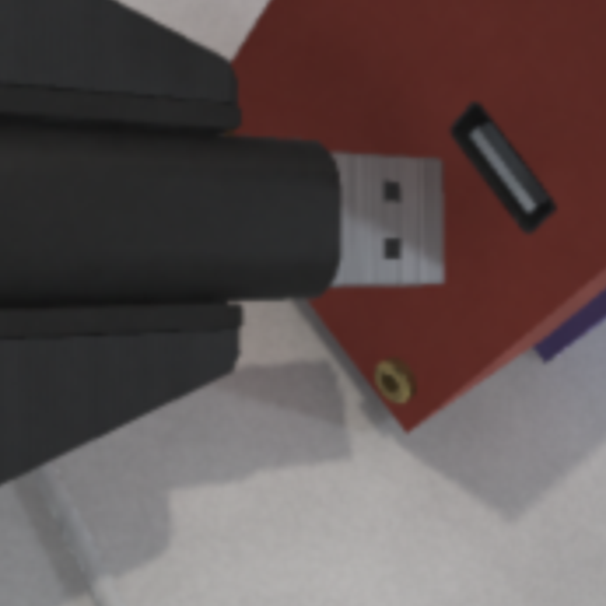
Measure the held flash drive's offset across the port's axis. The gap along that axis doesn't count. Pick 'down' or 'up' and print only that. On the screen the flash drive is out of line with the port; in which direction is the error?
down
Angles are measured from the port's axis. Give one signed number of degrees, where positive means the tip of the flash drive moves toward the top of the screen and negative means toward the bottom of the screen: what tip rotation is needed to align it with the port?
24
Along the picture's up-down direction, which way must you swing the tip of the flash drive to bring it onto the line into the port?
Upward
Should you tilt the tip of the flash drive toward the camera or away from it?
away
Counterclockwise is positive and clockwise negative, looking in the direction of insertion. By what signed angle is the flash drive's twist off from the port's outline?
-28°
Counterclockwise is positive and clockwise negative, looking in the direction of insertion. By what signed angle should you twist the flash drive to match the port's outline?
+28°
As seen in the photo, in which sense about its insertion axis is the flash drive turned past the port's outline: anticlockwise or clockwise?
clockwise
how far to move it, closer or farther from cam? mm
closer, 6.0 mm
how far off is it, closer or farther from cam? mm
farther, 6.0 mm
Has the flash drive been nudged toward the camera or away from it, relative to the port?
Away from it
